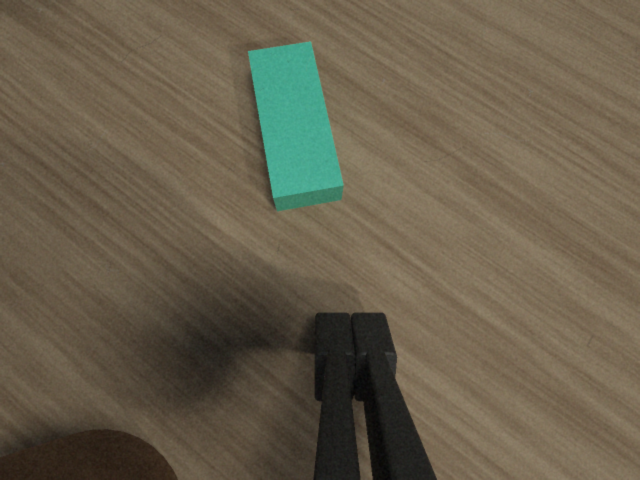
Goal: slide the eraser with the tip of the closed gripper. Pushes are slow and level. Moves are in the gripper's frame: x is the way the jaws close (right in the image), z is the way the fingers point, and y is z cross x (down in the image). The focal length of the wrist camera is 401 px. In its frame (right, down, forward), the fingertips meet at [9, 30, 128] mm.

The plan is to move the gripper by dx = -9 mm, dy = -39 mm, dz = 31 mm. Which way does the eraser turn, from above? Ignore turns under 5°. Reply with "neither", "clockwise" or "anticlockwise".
neither

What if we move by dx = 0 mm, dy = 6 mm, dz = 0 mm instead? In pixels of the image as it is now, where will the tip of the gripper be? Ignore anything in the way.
[349, 350]

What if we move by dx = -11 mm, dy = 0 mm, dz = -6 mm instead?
[315, 345]
